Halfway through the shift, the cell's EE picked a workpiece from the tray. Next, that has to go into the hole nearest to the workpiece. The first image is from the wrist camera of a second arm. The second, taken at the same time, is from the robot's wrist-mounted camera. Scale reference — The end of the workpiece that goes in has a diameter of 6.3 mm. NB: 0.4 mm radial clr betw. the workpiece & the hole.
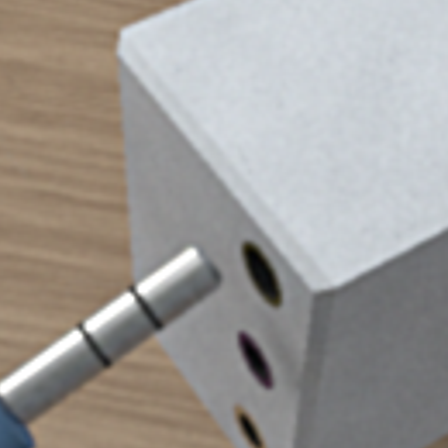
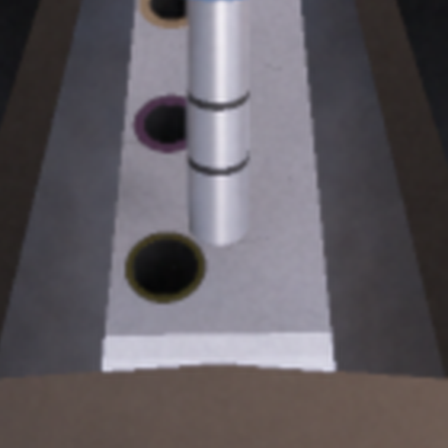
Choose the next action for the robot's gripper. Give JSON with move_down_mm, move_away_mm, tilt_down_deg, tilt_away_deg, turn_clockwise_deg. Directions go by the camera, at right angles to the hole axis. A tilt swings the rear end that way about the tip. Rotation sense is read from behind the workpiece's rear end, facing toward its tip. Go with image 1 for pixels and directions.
{"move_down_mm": 4.0, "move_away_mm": -4.3, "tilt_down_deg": -9, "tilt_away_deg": -17, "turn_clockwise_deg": 0}
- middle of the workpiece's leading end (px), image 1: [211, 261]
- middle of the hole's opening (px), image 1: [261, 274]
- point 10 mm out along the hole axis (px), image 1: [189, 311]
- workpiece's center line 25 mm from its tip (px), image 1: [40, 384]
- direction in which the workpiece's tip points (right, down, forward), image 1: [0.81, -0.58, 0.01]
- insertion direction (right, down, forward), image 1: [0.84, -0.44, 0.32]
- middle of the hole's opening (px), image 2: [165, 267]
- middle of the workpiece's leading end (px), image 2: [218, 233]
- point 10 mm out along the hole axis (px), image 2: [161, 208]
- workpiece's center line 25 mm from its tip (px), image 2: [218, 20]
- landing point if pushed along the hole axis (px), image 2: [218, 252]
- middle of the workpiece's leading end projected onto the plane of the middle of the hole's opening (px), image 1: [235, 249]
